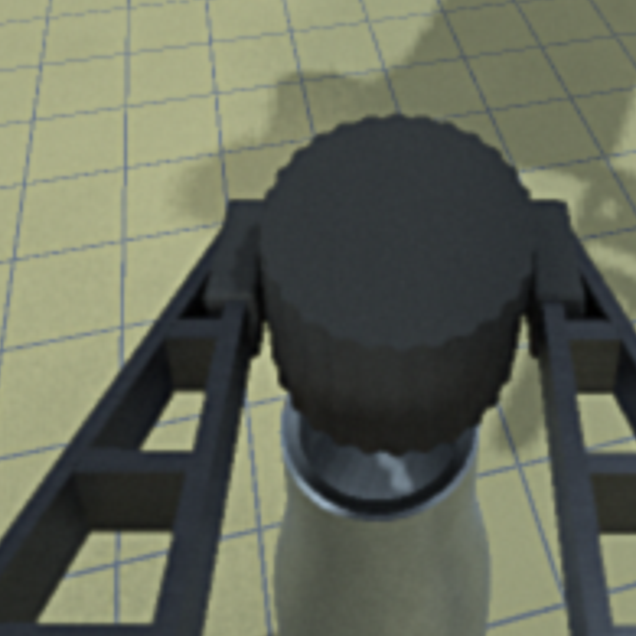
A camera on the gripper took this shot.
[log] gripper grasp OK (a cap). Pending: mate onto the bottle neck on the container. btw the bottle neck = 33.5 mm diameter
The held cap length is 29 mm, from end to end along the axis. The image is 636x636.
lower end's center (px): (394, 330)
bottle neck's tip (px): (380, 416)
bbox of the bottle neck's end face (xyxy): [284, 333, 476, 515]
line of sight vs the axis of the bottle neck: 32°
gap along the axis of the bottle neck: 20 mm
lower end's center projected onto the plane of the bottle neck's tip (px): (394, 406)
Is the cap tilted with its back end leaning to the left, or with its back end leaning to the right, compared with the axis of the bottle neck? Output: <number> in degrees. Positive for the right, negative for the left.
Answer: 1
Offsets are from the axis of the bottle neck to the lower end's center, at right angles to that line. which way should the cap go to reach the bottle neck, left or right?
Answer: left
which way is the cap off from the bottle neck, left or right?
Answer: right
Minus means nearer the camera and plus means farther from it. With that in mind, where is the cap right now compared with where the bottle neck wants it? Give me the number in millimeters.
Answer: +2 mm
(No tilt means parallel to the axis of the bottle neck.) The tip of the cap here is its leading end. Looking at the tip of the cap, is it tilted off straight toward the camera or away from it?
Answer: Away
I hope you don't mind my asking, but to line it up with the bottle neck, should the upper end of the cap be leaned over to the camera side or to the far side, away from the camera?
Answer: Far side
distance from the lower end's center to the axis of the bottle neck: 3 mm
